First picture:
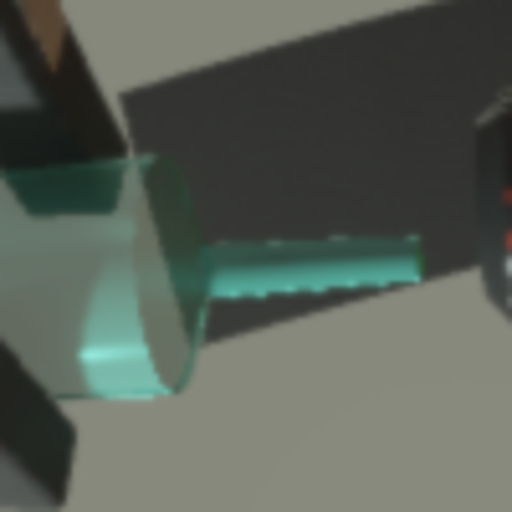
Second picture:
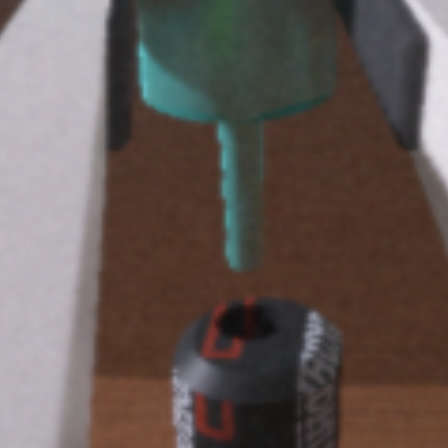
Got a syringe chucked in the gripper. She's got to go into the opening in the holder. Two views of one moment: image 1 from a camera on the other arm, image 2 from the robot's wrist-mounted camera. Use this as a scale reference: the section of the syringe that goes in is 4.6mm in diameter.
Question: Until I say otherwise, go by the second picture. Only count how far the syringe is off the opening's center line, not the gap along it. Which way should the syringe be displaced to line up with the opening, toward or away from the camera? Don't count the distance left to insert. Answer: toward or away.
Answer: toward
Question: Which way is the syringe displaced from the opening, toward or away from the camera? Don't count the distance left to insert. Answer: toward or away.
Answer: away
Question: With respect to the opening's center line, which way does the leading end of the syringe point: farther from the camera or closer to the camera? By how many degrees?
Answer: 0°
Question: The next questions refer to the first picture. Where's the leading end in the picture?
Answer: [418, 258]
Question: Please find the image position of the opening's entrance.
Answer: [486, 235]
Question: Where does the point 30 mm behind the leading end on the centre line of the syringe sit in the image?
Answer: [75, 282]
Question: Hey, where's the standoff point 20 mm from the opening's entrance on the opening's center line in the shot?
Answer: [243, 249]
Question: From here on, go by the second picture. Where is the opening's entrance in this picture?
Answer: [249, 321]
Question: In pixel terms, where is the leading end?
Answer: [245, 262]
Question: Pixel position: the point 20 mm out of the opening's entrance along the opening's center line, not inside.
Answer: [245, 159]
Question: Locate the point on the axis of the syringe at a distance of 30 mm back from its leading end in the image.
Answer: [236, 6]
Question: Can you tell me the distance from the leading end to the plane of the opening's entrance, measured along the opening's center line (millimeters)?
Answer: 5.8 mm
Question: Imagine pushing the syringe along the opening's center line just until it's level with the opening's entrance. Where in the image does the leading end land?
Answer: [246, 307]
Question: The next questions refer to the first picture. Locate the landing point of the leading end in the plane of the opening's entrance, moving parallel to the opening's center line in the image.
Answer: [489, 255]
